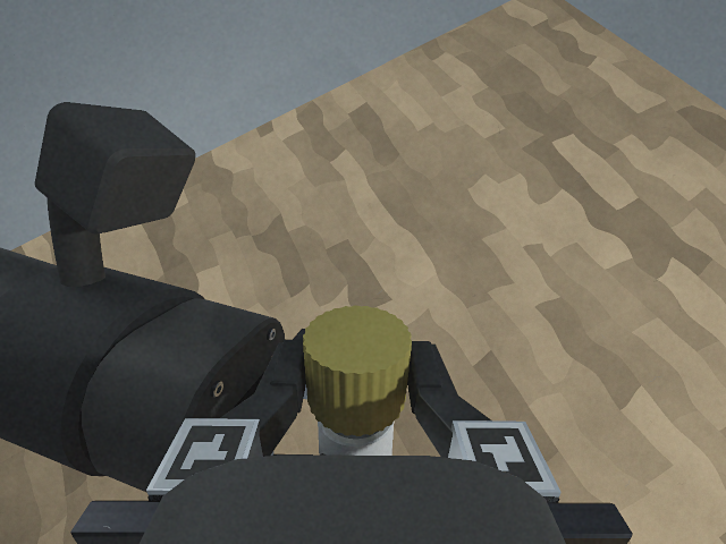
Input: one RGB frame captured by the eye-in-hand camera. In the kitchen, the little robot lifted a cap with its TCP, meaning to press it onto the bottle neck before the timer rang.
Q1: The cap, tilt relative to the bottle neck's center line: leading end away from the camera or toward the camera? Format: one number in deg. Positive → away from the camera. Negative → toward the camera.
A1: 5
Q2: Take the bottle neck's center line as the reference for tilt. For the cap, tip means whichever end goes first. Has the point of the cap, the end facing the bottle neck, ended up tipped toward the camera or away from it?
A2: Away from it
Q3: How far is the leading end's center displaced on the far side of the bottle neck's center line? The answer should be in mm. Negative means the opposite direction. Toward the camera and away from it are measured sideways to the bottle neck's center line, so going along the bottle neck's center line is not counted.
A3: -2.0
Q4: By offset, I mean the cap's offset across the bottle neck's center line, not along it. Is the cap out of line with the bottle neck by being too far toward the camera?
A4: Yes
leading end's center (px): (356, 393)
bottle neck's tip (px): (355, 413)
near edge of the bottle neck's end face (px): (355, 443)
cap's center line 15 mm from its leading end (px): (357, 358)
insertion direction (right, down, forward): [-0.02, 0.93, 0.38]
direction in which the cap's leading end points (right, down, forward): [-0.02, 0.89, 0.46]
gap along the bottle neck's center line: 10.4 mm
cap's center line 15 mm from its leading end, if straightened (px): (357, 355)
